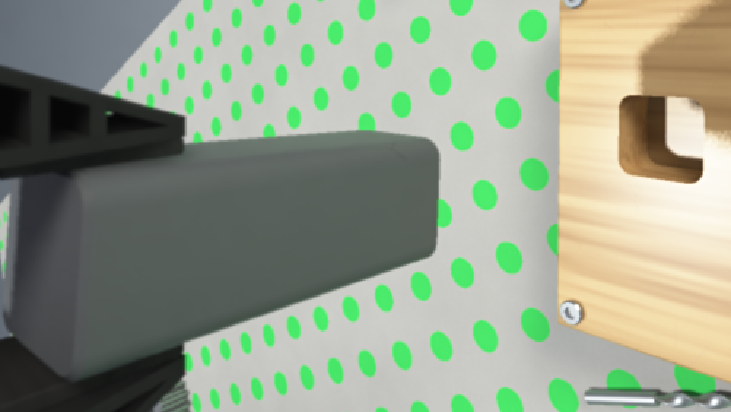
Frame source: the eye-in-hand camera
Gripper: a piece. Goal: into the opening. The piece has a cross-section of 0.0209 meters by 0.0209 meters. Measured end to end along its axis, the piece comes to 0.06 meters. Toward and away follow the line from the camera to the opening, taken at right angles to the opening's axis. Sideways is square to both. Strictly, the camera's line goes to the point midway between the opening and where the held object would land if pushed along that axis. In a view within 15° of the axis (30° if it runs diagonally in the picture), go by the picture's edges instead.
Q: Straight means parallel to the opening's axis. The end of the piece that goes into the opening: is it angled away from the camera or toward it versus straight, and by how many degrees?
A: Away from the camera, 4°
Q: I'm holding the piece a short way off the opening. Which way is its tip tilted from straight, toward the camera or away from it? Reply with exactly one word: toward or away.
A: away
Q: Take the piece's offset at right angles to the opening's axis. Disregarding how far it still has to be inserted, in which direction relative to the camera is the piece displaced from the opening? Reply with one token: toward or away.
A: away
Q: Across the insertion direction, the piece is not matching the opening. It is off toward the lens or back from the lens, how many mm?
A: Back from the lens, 17.6 mm.
